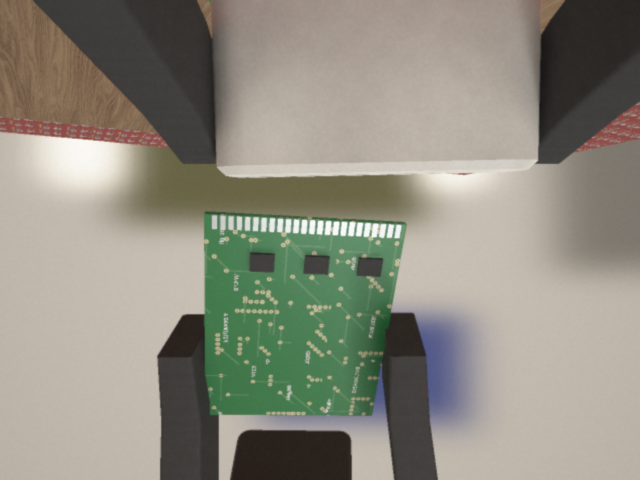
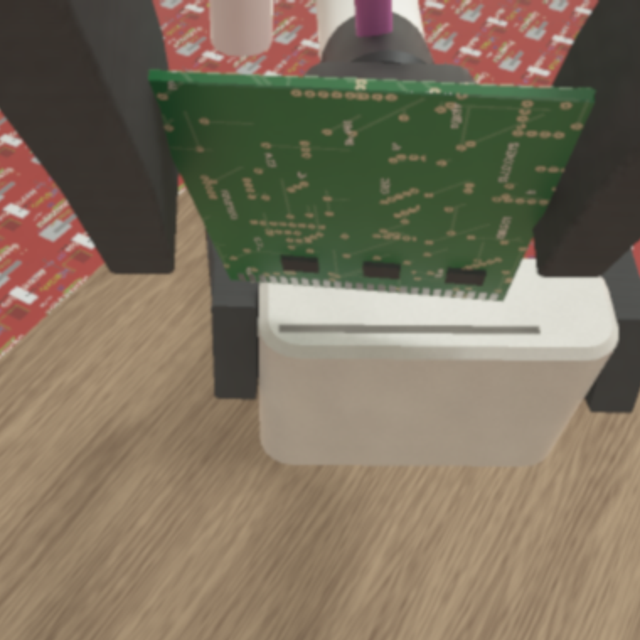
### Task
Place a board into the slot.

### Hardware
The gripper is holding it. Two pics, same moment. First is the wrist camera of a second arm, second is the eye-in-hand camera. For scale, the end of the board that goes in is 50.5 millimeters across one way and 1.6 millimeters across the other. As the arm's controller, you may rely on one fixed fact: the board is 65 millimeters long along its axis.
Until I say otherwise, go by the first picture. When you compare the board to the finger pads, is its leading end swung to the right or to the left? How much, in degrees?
Right, 7.2°
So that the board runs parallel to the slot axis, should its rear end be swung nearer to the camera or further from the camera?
Nearer
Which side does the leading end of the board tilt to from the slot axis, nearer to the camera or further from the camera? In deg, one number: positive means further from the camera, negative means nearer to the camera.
-19.5
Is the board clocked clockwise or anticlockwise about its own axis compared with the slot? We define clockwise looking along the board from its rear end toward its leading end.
Clockwise
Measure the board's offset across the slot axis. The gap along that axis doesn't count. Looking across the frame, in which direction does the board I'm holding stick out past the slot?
To the left.
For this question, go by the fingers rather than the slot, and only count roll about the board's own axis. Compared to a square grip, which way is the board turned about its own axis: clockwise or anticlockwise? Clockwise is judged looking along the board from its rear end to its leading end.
Clockwise
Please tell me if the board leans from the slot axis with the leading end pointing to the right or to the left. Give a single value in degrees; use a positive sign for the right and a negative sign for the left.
6.6
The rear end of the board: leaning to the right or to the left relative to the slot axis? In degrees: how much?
Left, 6.6°
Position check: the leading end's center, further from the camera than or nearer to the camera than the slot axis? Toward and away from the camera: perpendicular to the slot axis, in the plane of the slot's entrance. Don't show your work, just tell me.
Nearer
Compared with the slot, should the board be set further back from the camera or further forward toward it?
Further back
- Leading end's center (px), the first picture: (307, 217)
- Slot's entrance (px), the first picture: (346, 175)
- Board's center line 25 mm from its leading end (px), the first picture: (300, 302)
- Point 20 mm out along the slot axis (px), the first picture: (347, 254)
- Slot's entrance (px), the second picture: (409, 329)
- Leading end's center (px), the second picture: (364, 287)
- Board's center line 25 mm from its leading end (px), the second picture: (362, 232)
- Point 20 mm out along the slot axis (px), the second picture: (426, 260)
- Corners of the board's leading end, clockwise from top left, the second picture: (234, 272), (500, 293), (500, 302), (233, 280)
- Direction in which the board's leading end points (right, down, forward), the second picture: [0.12, 0.21, 0.97]
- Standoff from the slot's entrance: 10.4 mm
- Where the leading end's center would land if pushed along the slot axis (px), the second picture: (358, 320)
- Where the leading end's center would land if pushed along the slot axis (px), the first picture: (306, 175)
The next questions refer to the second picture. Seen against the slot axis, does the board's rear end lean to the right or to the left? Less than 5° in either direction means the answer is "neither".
neither
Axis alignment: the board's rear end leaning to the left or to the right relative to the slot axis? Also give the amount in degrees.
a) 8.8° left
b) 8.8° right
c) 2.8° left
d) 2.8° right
c
